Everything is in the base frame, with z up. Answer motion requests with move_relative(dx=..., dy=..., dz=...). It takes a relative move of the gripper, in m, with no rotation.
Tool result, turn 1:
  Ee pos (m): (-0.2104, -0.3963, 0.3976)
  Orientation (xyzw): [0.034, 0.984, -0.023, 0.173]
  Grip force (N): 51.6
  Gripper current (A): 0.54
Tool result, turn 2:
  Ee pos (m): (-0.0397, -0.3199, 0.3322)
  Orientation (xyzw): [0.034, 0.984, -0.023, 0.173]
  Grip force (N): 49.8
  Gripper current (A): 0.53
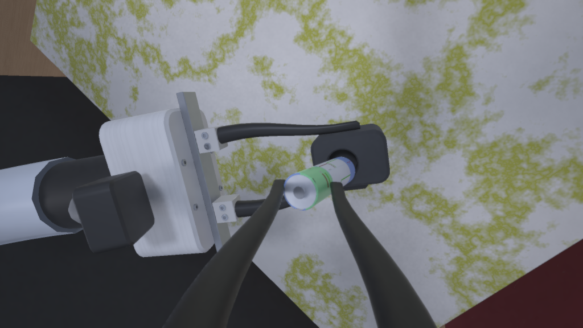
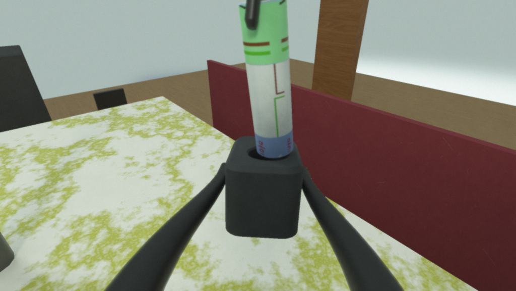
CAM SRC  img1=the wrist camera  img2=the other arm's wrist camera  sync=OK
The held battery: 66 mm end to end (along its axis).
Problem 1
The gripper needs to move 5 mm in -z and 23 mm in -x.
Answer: move_relative(dx=-0.0230, dy=0.0000, dz=-0.0050)
